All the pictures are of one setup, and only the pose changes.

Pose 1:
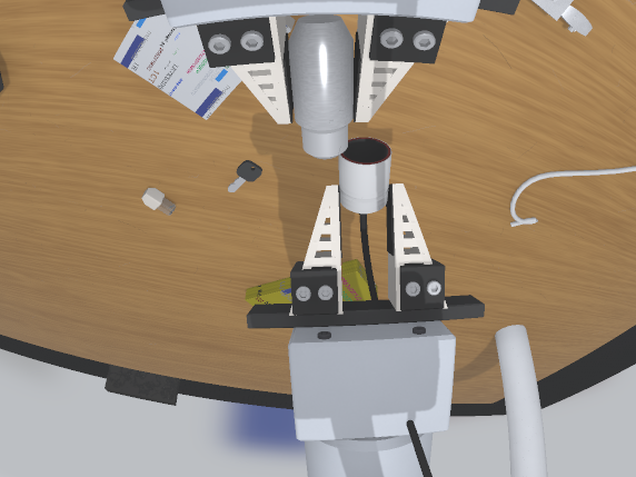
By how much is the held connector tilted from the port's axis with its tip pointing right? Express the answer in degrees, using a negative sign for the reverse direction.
0

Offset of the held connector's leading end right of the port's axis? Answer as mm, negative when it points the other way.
-14

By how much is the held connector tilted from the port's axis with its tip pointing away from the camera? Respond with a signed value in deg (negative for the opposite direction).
1
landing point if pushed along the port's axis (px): (325, 151)
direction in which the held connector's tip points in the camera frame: [0.02, 0.64, 0.77]
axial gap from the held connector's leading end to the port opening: 0 mm

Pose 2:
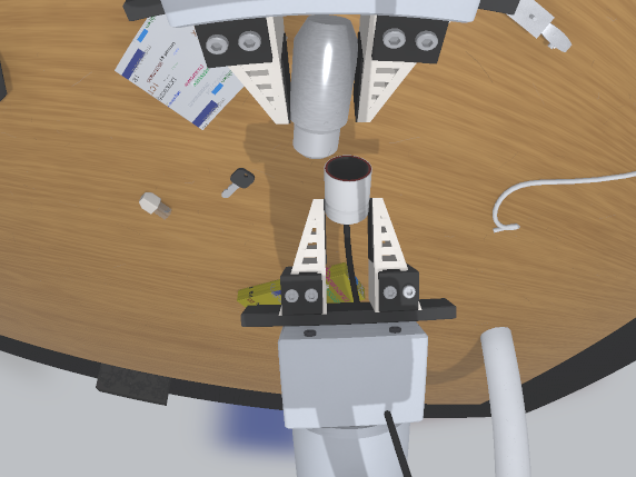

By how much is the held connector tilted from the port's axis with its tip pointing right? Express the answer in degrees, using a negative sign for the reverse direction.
-6

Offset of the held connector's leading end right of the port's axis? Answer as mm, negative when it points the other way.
-12

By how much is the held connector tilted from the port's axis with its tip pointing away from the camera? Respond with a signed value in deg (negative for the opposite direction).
2
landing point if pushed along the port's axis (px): (316, 181)
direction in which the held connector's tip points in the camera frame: [-0.12, 0.63, 0.77]
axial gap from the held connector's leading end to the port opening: 14 mm

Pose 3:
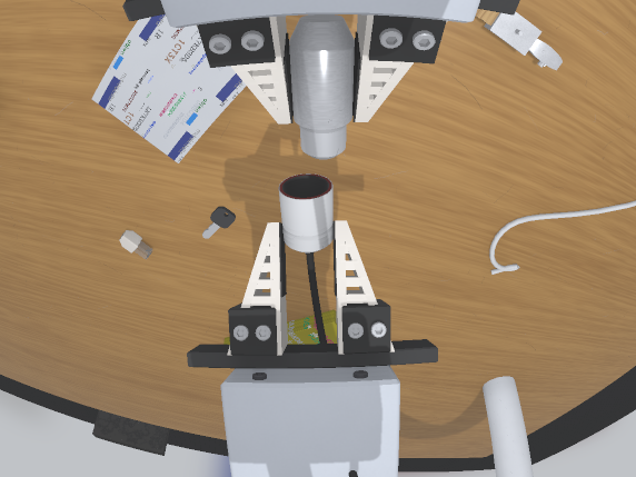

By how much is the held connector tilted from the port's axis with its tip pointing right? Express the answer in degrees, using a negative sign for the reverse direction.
0

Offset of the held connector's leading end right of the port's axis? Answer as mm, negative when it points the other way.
7

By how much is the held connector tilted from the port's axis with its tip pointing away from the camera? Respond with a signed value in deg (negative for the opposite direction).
8
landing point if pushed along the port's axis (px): (324, 175)
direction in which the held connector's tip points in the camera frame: [0.00, 0.66, 0.75]
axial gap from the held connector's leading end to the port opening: 10 mm

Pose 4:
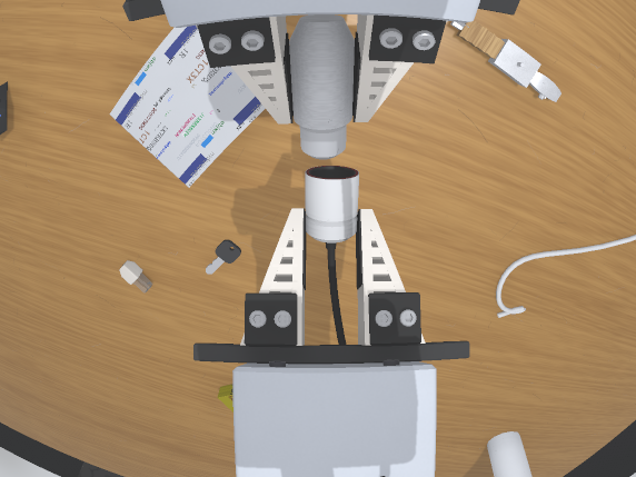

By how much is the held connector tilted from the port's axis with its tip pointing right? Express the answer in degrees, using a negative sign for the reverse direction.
1

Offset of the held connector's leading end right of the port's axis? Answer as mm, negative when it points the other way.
-3

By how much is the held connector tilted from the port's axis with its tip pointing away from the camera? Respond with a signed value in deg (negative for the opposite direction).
20
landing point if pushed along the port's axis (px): (323, 169)
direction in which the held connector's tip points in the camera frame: [0.00, 0.66, 0.75]
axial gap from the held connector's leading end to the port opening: 7 mm

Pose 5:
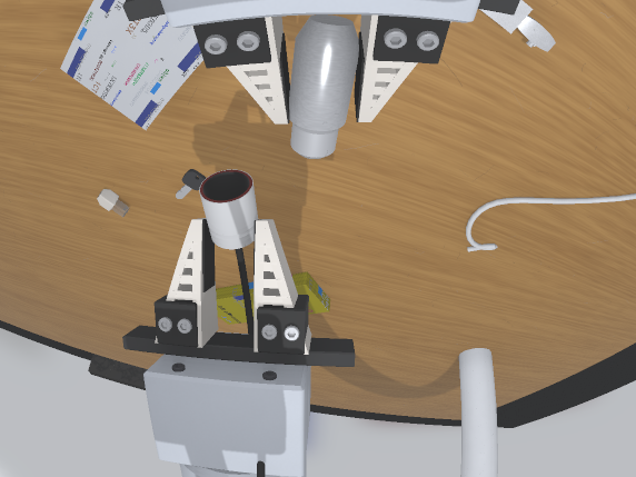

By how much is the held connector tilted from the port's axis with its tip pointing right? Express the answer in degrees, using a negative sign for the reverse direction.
-6

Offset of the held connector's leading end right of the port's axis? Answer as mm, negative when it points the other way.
31

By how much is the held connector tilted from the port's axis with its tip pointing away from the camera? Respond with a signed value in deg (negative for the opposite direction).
2
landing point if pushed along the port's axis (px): (312, 162)
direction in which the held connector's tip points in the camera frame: [-0.15, 0.63, 0.76]
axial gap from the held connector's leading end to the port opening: 5 mm

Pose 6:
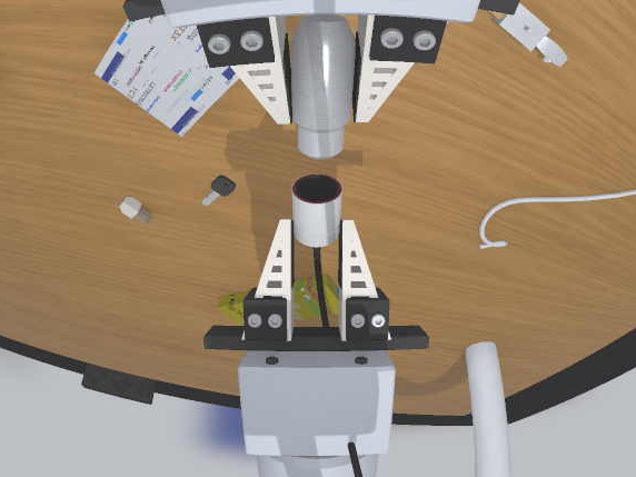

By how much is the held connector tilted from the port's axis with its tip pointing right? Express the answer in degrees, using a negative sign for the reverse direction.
0

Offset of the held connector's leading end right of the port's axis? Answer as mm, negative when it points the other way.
1

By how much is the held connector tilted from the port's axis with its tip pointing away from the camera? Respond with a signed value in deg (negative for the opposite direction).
0
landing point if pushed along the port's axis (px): (319, 184)
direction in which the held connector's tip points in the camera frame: [-0.04, 0.67, 0.74]
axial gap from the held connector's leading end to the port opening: 15 mm

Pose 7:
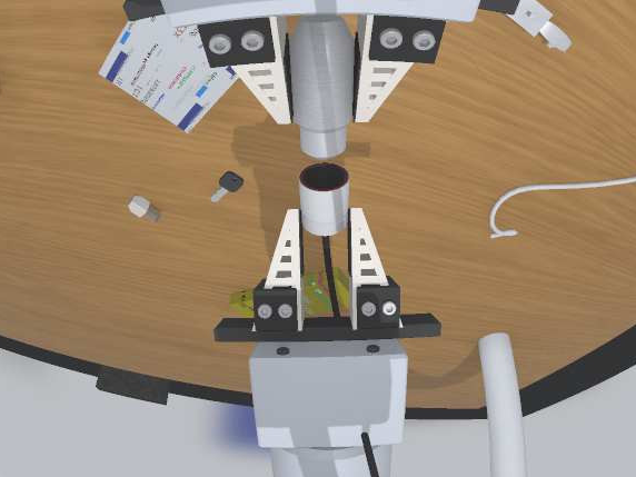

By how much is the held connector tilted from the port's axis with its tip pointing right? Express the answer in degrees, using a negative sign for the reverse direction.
0

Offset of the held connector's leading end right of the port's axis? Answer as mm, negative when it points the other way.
0

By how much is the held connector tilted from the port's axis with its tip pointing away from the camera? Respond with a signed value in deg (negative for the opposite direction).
0
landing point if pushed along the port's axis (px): (324, 176)
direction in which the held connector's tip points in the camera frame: [0.00, 0.66, 0.75]
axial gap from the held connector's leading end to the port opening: 11 mm
